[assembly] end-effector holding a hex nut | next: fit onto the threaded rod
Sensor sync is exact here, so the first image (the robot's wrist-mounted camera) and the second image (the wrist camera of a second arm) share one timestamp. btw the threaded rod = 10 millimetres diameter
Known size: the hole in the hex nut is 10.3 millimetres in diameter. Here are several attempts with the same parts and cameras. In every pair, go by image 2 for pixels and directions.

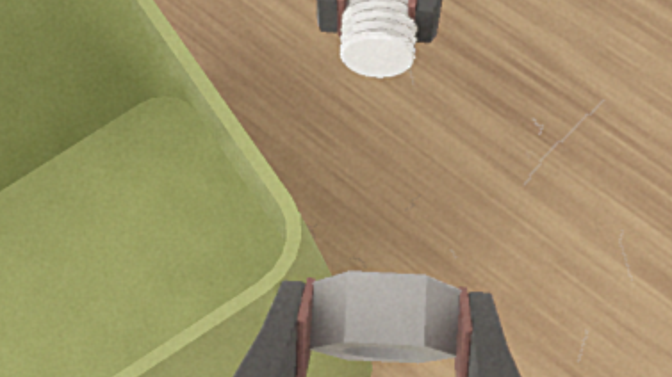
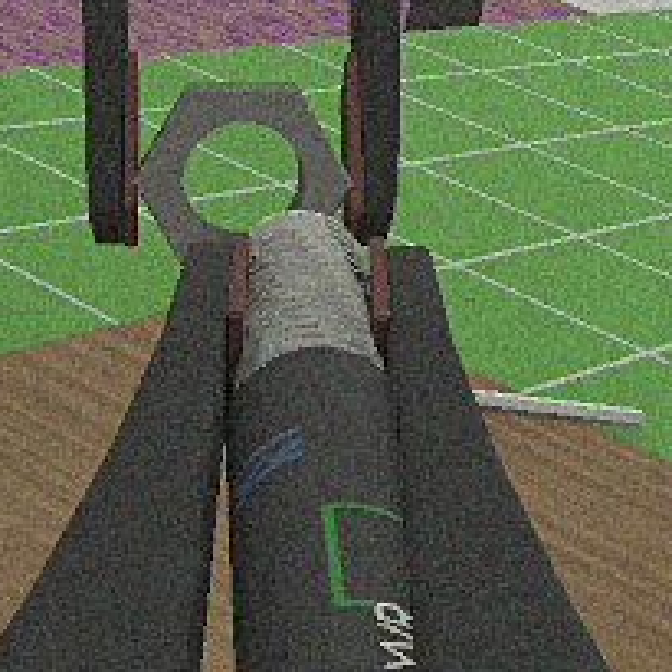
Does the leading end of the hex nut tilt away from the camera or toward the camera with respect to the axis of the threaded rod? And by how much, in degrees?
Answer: Toward, 12 degrees
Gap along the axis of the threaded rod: 31 mm

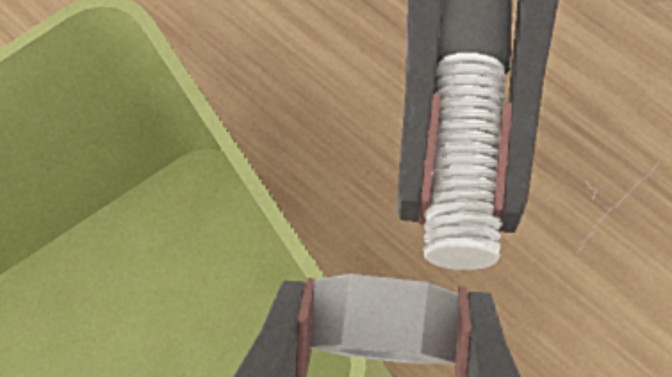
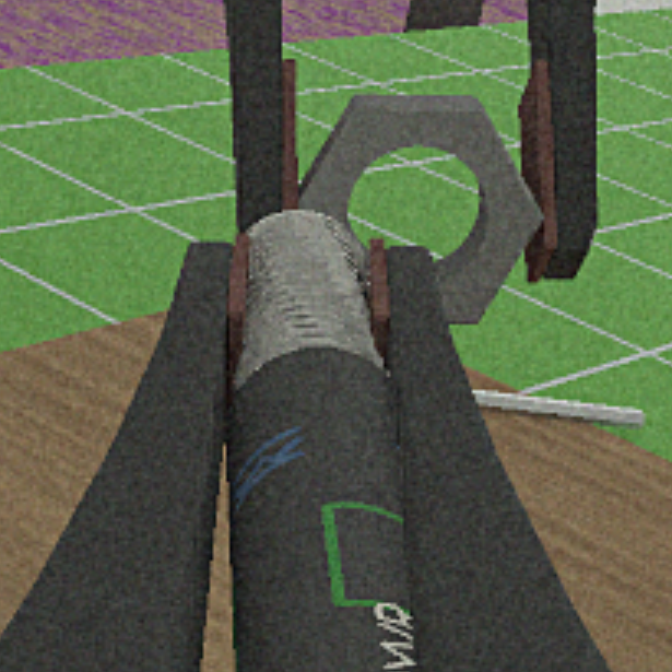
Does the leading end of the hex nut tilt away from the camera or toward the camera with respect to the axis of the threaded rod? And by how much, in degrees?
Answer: Toward, 11 degrees
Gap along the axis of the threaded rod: 5 mm

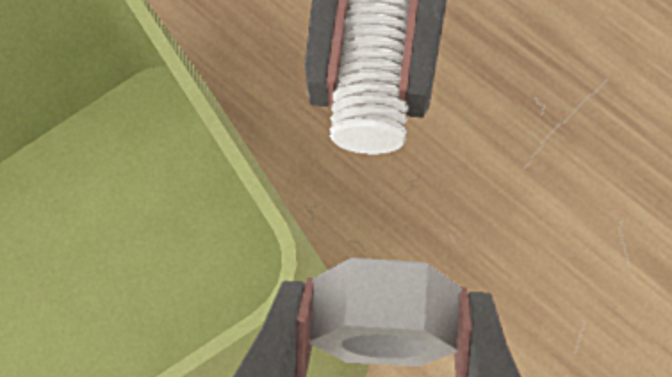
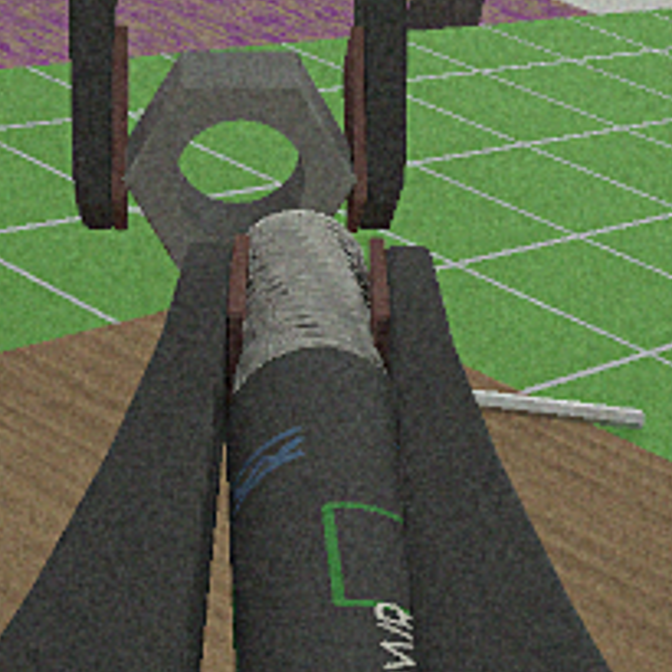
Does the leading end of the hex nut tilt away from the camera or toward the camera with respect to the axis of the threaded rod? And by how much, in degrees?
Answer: Away, 3 degrees
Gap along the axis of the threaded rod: 19 mm

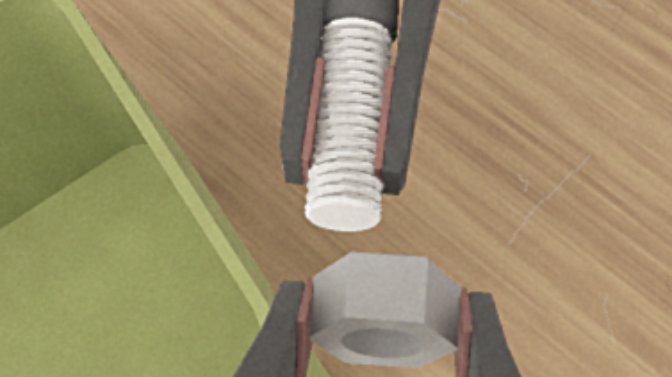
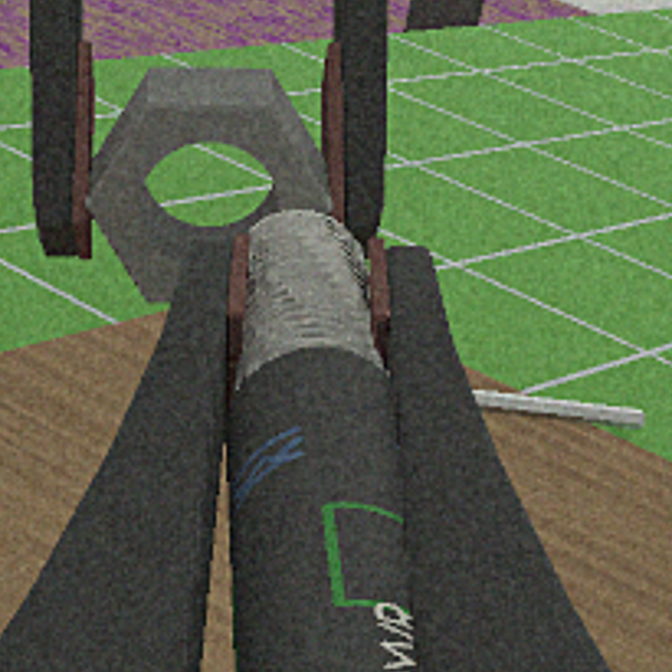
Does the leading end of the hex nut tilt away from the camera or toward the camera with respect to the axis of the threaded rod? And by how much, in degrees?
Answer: Away, 3 degrees
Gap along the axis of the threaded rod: 9 mm

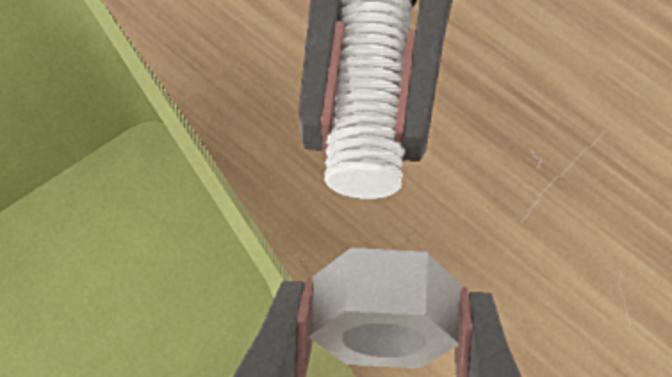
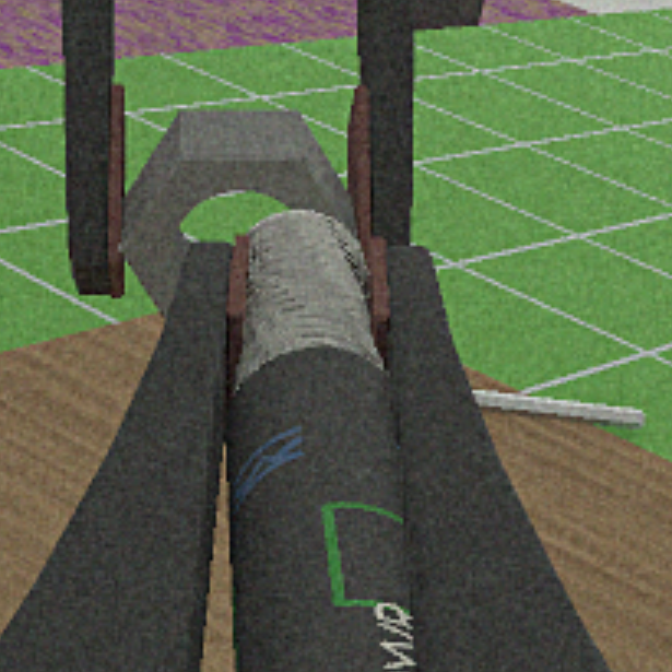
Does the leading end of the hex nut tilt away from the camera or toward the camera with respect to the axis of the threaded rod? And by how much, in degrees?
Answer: Away, 7 degrees
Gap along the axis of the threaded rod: 11 mm
